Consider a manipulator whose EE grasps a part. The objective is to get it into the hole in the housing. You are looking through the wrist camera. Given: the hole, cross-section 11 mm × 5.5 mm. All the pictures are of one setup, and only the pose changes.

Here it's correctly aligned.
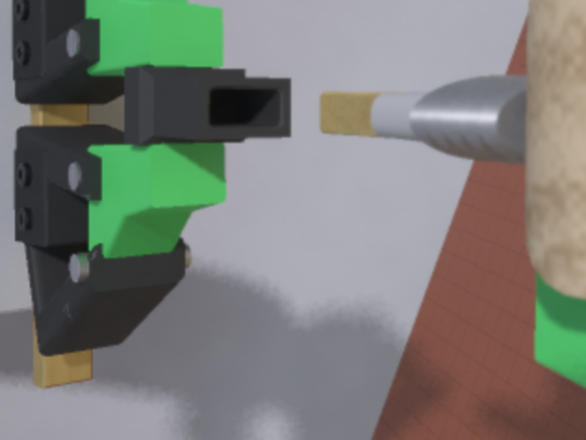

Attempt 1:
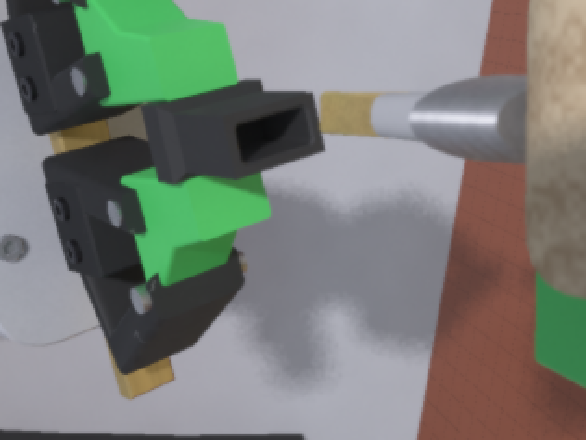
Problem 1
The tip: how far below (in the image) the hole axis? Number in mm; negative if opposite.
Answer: -4

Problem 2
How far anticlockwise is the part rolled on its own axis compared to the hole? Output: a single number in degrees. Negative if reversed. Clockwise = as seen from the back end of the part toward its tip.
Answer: -14

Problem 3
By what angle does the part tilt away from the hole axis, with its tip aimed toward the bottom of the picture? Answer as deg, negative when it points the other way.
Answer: 0

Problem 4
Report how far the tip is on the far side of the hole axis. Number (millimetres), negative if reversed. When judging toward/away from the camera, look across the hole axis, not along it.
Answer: -1

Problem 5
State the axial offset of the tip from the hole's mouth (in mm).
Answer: 20 mm

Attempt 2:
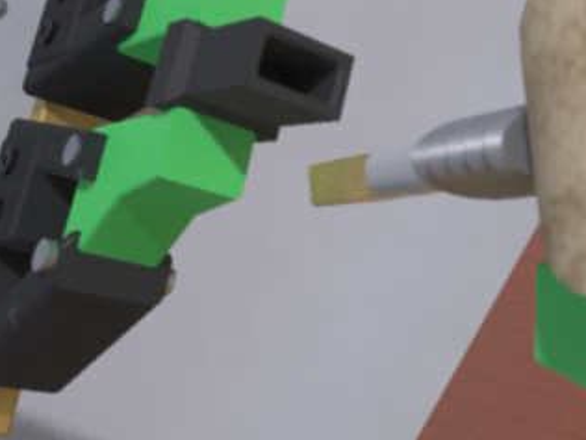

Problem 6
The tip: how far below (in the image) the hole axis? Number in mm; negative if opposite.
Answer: 15

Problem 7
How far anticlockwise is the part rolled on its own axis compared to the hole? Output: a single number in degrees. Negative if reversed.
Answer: 19

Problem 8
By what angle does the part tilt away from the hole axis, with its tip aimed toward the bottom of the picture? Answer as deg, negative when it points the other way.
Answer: 5

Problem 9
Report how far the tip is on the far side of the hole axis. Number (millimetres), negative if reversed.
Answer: 1

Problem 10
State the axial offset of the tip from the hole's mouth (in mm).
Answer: 5 mm

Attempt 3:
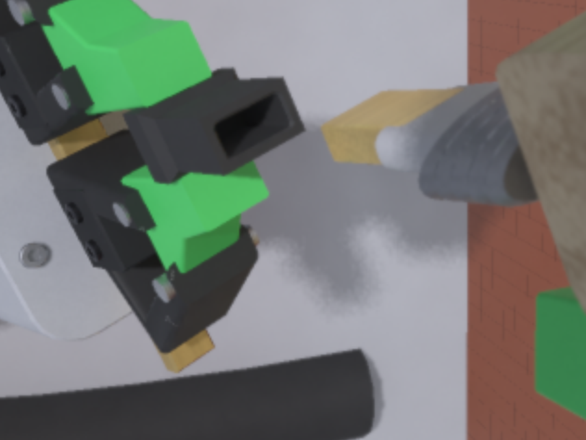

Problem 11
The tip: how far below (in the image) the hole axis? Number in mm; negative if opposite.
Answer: 0

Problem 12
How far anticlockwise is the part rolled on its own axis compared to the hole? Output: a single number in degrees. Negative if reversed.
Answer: 0

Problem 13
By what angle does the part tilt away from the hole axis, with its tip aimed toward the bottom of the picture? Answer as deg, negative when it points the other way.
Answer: 0

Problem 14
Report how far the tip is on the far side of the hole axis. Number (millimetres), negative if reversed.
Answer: 0

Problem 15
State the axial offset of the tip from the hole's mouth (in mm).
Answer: 26 mm

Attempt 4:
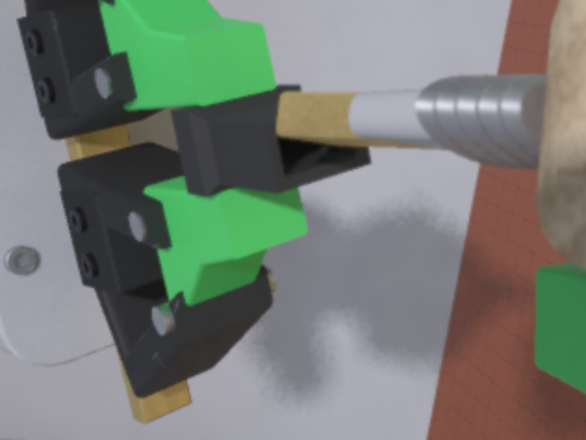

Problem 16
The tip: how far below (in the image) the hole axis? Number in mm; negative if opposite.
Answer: -3

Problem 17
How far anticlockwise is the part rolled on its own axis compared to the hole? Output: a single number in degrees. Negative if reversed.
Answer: -21

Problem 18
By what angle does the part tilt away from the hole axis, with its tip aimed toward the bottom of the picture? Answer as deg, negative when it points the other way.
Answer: 2

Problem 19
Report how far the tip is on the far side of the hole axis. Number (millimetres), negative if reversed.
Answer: -6

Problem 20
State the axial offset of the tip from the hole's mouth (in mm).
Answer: 7 mm

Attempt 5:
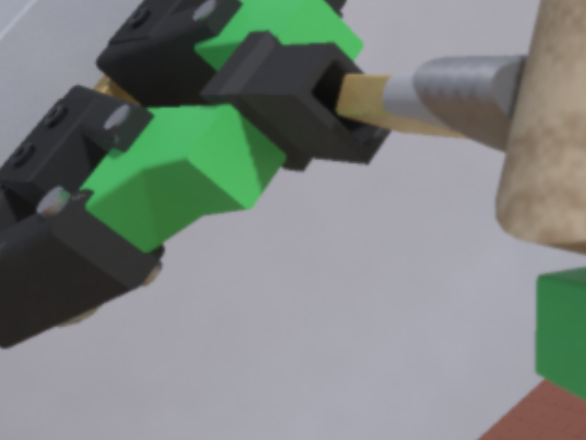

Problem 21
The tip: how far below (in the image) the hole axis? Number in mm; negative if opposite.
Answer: 0

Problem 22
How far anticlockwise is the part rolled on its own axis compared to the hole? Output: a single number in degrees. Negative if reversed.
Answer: 25

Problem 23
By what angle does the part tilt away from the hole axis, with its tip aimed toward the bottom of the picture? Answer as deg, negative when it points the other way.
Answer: -1

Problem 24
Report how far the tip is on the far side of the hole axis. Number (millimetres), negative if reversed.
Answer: 0

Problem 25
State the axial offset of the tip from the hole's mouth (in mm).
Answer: 5 mm

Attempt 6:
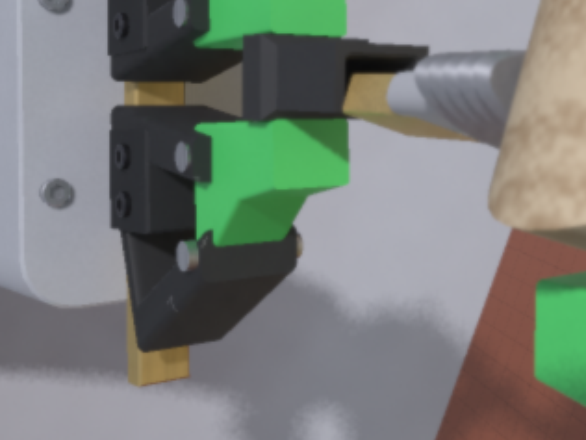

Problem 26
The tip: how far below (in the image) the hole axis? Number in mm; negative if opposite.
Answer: 4

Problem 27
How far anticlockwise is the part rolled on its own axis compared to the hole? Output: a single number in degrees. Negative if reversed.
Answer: -18

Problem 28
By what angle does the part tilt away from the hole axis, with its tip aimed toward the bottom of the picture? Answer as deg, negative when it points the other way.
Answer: 0

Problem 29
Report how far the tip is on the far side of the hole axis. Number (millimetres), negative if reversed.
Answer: -2

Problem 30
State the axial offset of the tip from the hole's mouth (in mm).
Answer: 2 mm

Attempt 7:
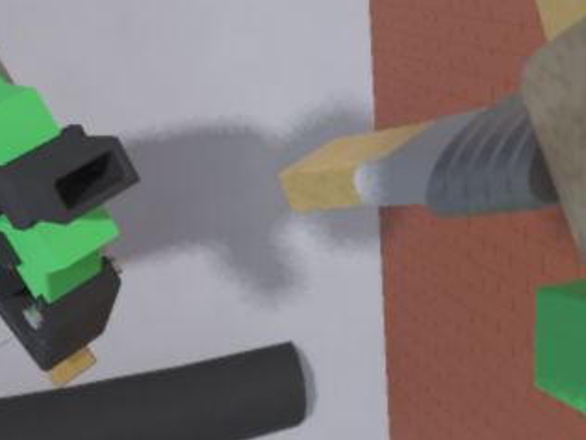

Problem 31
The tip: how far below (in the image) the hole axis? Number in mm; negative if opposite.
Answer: -3

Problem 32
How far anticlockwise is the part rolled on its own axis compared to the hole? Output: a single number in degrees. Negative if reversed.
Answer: -5

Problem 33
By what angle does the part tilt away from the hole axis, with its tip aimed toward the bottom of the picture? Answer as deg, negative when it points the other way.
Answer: 8

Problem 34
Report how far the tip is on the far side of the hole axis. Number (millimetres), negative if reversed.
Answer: -2

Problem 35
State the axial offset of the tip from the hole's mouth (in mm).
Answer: 68 mm
